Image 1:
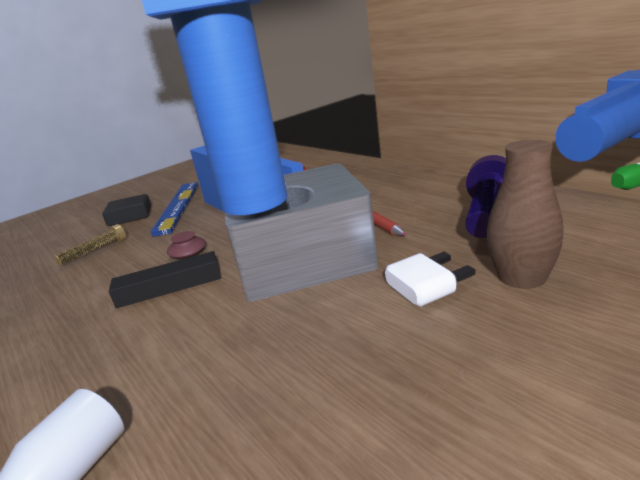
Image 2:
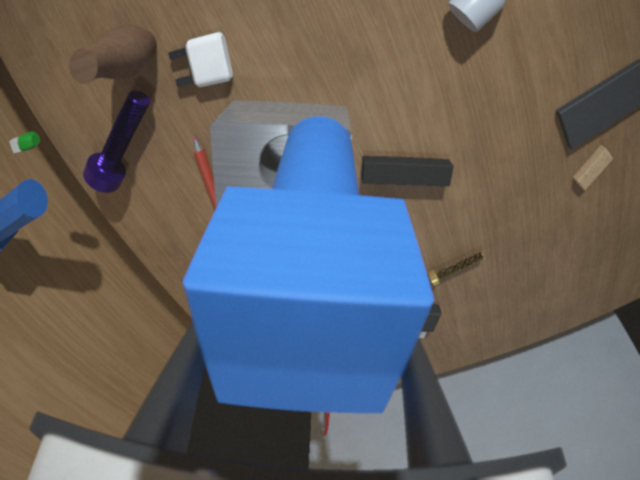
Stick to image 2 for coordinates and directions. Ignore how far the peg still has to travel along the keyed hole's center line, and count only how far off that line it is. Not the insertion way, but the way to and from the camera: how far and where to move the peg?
19.6 mm farther from the camera
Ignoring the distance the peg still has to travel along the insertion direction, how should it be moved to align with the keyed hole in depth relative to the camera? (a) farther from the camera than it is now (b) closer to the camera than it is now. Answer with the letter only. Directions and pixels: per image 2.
a
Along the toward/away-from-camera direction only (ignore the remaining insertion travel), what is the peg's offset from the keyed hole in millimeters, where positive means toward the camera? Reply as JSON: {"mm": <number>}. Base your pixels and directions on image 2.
{"mm": 19.6}
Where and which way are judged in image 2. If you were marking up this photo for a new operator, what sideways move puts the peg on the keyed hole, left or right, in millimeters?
Left, 15.3 mm
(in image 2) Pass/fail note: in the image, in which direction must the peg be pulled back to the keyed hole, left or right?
Left
